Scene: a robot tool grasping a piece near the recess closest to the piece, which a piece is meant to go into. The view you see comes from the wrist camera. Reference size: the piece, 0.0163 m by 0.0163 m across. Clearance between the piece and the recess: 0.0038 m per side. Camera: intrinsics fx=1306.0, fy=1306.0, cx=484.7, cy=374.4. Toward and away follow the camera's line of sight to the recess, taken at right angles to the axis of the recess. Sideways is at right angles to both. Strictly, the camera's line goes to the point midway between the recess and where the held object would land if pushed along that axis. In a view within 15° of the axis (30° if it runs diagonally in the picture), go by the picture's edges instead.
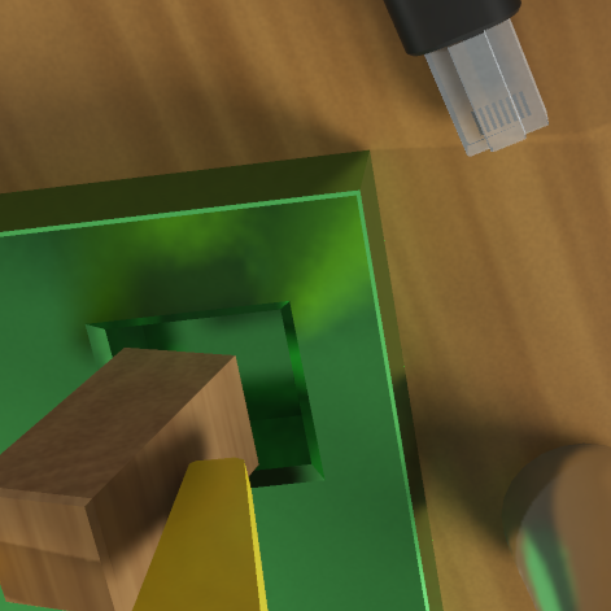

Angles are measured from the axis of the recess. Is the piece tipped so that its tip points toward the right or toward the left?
Its tip points toward the right.
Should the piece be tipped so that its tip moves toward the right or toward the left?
Its tip should move toward the left.
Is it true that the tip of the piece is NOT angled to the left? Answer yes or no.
yes
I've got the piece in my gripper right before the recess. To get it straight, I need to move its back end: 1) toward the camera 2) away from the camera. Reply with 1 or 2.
1
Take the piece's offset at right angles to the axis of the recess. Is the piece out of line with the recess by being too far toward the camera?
Yes
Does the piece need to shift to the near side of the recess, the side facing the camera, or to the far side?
far
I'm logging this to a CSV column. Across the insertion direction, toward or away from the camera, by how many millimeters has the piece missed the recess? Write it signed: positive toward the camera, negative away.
3
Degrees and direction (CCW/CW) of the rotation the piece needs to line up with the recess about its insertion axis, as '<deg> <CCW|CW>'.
2 CCW
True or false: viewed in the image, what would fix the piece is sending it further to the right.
True
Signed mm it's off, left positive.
2 mm
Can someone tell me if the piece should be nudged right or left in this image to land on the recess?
It should be nudged right.
